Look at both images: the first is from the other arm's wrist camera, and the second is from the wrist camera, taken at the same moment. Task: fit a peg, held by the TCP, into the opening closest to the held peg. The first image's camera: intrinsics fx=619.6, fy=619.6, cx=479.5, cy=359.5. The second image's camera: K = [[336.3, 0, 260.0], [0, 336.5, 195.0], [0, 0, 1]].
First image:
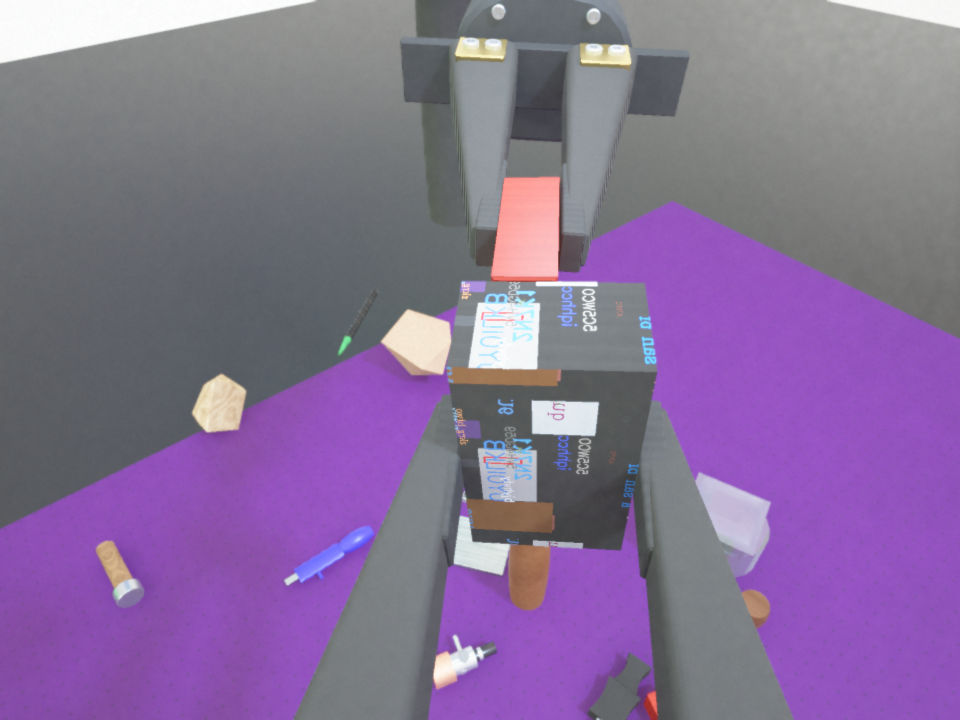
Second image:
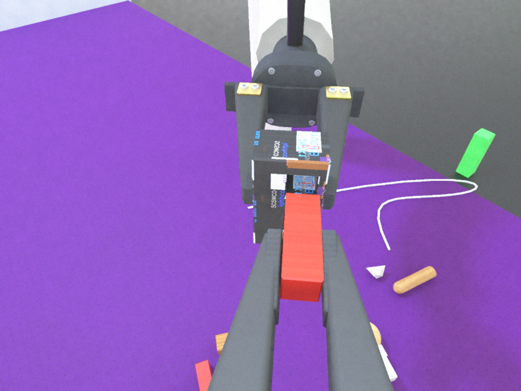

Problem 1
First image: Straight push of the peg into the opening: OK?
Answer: Yes. It's lined up and straight, so slide it straight in.
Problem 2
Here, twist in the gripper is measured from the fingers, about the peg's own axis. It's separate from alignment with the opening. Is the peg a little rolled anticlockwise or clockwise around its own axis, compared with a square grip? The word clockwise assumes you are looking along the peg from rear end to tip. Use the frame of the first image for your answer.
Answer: clockwise
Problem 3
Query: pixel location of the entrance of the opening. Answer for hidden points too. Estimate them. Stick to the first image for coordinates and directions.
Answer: [522, 337]
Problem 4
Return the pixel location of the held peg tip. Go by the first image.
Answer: [524, 303]
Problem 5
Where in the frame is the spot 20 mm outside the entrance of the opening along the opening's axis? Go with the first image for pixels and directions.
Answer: [526, 280]
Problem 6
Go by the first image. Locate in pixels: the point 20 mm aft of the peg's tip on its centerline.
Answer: [528, 252]
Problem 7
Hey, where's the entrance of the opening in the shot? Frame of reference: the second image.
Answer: [301, 187]
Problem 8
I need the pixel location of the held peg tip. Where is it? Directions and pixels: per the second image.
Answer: [301, 204]
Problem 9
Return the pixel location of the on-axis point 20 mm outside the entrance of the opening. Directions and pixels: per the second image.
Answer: [301, 218]
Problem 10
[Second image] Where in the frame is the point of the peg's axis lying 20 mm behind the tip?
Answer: [301, 238]
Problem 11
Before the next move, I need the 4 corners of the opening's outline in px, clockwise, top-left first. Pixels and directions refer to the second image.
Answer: [286, 175], [319, 176], [315, 200], [285, 198]
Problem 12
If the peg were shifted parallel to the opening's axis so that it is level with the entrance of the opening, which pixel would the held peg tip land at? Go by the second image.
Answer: [301, 188]
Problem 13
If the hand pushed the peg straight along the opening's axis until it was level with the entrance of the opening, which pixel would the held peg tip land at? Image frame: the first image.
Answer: [522, 337]
